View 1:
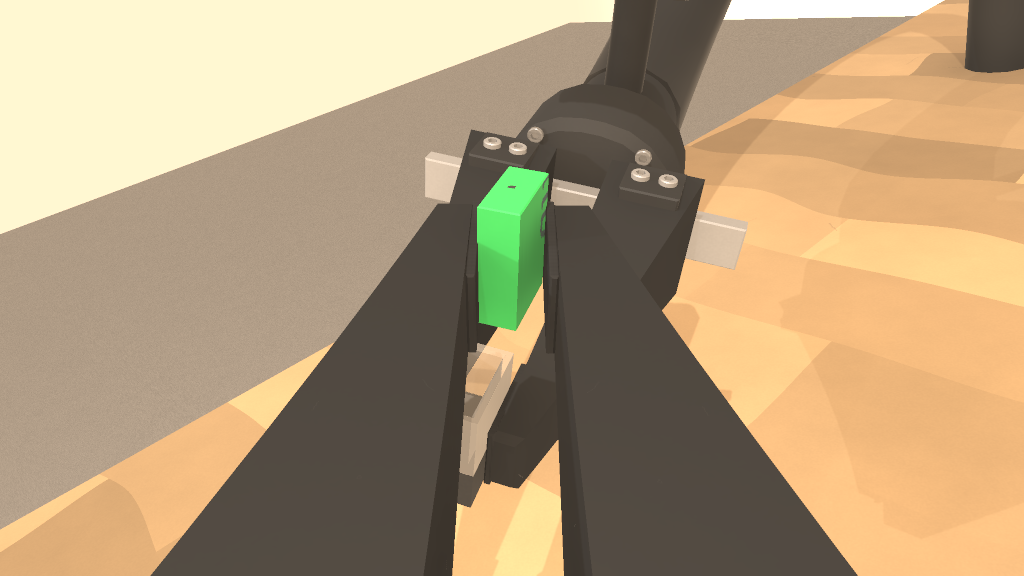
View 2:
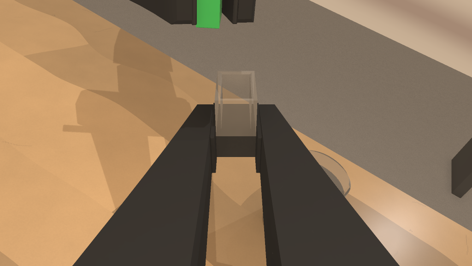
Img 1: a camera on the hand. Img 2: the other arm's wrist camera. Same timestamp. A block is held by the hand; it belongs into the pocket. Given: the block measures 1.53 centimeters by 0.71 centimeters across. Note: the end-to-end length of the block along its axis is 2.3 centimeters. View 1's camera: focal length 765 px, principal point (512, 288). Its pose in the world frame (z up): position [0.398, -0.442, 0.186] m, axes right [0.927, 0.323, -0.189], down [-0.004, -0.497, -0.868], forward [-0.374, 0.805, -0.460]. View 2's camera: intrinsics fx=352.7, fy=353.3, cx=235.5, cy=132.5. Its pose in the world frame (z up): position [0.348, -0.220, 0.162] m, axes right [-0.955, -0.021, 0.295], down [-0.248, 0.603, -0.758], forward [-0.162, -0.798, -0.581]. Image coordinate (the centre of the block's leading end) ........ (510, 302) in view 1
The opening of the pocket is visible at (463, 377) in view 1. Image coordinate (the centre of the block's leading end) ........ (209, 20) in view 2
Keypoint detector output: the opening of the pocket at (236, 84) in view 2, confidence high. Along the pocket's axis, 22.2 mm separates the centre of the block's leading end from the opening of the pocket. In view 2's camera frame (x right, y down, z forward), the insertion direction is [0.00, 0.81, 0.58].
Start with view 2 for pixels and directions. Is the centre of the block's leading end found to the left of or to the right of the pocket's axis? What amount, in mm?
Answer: 8.5 mm left

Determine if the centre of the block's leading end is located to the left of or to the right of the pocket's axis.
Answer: Left

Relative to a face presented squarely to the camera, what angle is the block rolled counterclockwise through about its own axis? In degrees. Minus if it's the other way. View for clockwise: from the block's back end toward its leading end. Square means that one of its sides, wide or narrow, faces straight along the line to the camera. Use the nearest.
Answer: -4

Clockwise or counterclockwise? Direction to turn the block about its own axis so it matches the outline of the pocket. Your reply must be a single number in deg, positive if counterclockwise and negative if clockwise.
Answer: 1

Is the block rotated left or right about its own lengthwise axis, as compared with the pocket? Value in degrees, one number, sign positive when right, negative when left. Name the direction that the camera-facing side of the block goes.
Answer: -1

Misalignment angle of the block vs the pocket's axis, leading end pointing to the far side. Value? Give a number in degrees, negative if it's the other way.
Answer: -1

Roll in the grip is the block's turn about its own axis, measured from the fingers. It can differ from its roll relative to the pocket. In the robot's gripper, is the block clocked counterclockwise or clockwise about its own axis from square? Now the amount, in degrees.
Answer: 18 deg clockwise

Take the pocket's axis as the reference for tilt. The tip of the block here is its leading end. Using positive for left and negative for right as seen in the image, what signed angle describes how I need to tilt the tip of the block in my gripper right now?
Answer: -3°

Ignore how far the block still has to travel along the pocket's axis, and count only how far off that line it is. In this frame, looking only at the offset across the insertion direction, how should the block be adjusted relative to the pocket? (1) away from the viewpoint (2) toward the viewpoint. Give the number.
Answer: 2

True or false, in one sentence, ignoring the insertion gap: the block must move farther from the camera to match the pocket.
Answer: False, it must not move farther from the camera.

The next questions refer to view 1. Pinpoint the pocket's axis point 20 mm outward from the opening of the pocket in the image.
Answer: (468, 295)

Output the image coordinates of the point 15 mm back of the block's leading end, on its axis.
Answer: (513, 230)

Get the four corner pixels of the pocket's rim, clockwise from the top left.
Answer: (455, 342), (503, 355), (471, 415), (420, 399)

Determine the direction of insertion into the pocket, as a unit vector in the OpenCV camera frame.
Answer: [-0.08, 0.82, 0.57]

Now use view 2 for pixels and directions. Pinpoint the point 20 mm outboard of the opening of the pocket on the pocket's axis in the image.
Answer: (236, 29)

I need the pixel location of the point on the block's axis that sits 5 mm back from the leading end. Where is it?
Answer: (209, 4)

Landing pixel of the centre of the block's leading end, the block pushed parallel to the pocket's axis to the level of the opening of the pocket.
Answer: (212, 82)

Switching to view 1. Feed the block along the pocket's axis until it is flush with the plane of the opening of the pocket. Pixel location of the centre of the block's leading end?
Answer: (501, 393)

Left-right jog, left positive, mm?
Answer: 7.7 mm

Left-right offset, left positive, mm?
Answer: -7.7 mm
